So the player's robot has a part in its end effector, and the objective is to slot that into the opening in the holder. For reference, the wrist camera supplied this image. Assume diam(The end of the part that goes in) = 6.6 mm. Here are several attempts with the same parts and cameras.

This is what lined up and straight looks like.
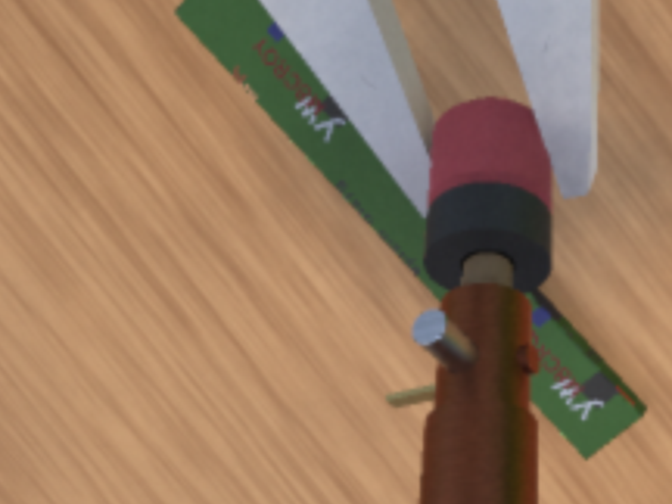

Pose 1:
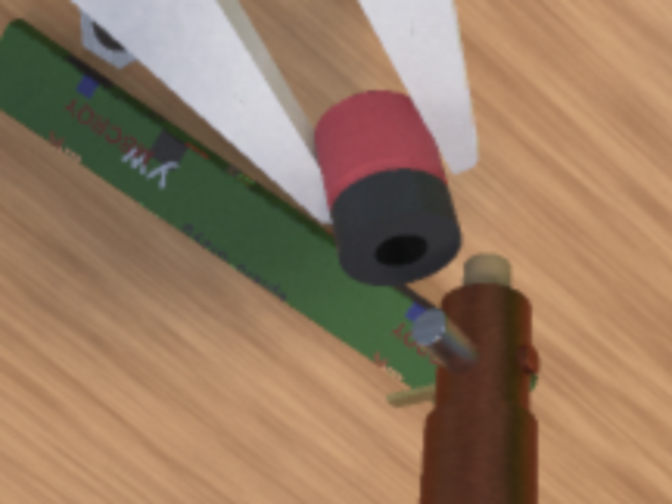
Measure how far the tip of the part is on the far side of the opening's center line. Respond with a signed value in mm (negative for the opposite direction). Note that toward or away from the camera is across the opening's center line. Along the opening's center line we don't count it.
-2
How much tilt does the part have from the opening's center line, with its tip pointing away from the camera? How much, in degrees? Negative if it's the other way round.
1
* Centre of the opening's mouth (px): (401, 250)
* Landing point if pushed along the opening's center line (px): (475, 221)

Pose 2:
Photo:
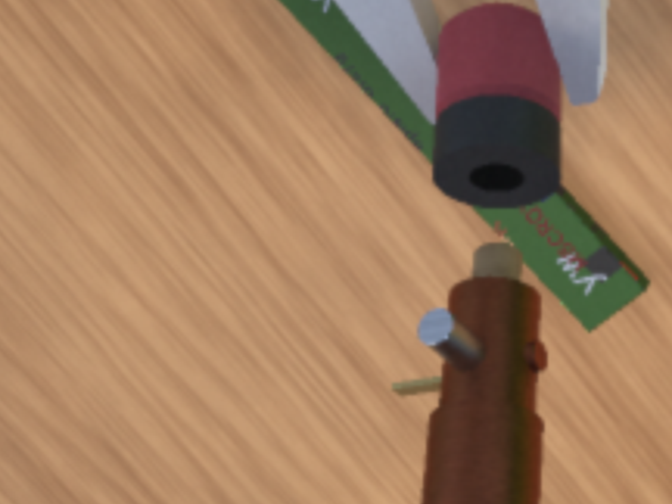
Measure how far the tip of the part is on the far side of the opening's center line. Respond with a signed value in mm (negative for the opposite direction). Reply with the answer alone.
2
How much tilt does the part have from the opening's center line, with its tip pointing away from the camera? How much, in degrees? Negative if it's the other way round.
2
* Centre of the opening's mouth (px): (496, 178)
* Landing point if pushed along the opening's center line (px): (499, 186)

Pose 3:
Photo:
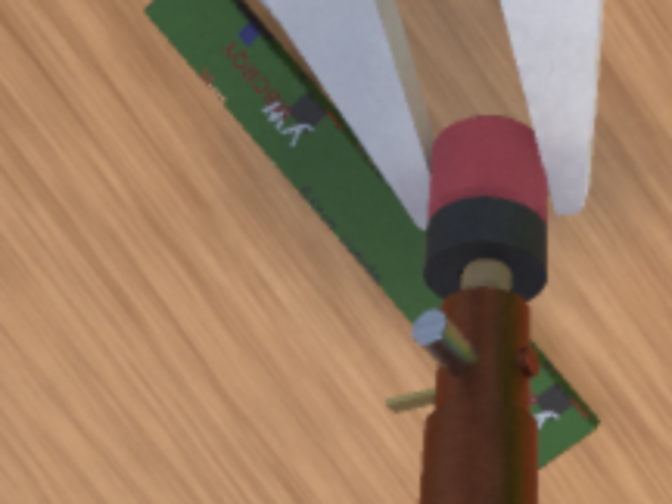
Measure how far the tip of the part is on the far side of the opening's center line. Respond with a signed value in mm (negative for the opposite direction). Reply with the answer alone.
-4
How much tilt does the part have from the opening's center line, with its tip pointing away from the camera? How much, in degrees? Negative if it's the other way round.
2
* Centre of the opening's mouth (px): (485, 277)
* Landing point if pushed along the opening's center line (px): (487, 261)

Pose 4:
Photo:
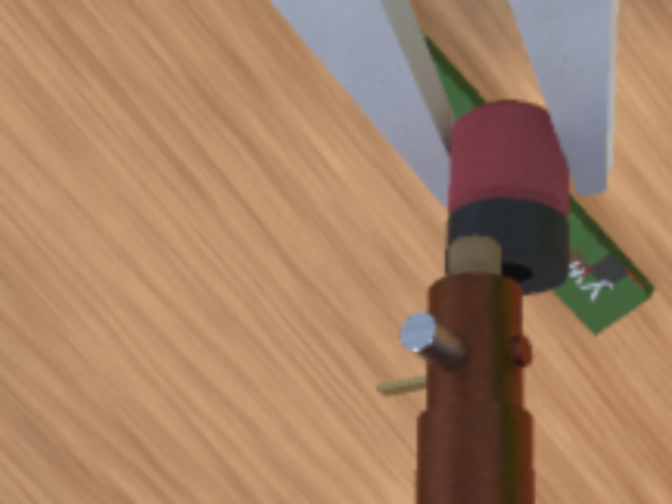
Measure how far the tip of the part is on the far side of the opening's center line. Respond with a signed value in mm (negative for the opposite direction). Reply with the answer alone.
-12
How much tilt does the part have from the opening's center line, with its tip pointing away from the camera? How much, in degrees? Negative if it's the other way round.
3
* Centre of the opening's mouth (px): (506, 273)
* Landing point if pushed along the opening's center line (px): (475, 237)

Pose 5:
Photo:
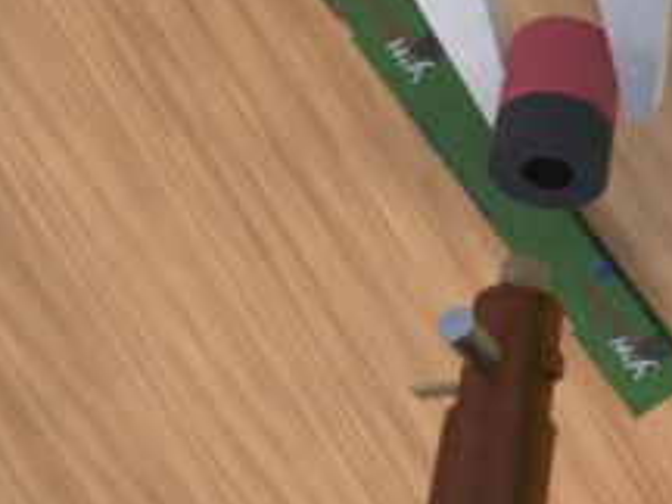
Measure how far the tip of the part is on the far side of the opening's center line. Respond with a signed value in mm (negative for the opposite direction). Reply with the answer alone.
1
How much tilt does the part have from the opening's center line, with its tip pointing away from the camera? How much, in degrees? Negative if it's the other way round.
0
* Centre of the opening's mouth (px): (547, 173)
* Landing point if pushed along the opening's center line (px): (540, 176)

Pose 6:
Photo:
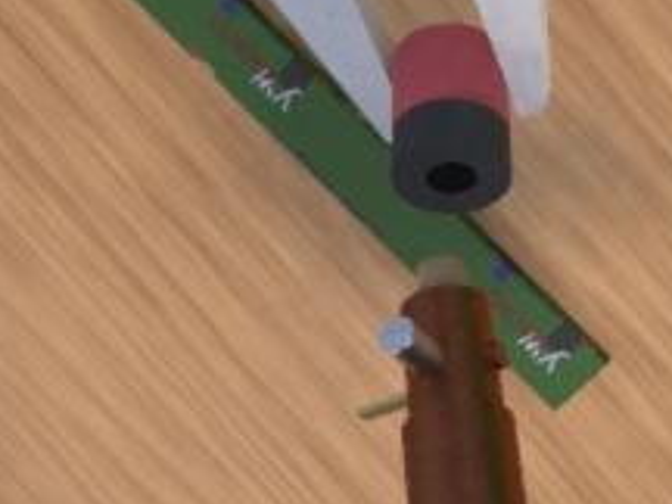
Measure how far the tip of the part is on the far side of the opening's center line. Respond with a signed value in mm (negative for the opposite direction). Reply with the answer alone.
-1
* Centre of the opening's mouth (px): (451, 178)
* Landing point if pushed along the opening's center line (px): (439, 172)

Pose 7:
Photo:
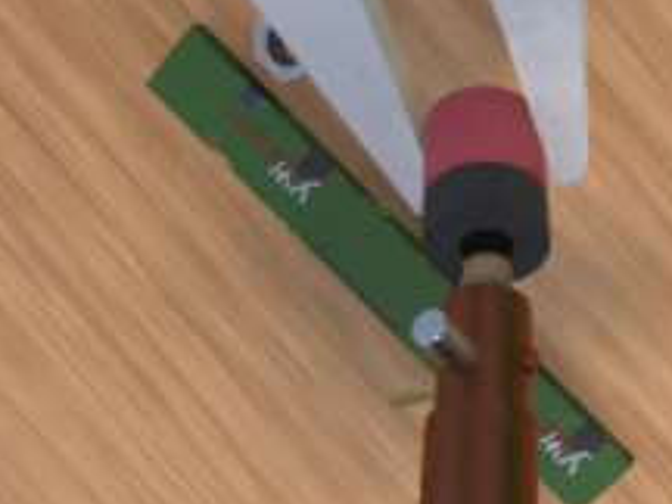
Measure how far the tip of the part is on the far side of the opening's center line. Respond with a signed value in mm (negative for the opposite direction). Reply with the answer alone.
2
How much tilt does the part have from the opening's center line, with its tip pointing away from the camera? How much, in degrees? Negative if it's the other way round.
-5
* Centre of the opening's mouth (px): (486, 246)
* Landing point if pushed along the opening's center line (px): (487, 257)
